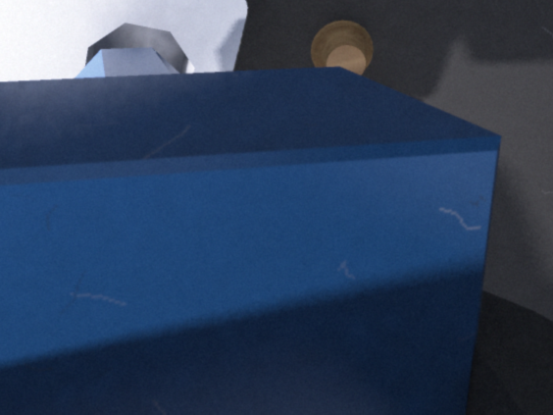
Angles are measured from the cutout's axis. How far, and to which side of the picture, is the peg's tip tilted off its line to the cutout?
5° to the left
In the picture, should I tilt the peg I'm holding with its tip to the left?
No
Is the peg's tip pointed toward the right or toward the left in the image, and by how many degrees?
Toward the left, 5°
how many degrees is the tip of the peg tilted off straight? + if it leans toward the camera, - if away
-7°
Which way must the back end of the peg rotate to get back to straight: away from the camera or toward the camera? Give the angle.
Away from the camera, 7°
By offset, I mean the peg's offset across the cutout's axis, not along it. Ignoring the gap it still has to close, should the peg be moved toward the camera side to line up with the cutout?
Yes
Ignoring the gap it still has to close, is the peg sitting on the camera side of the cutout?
No
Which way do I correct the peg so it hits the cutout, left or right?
right
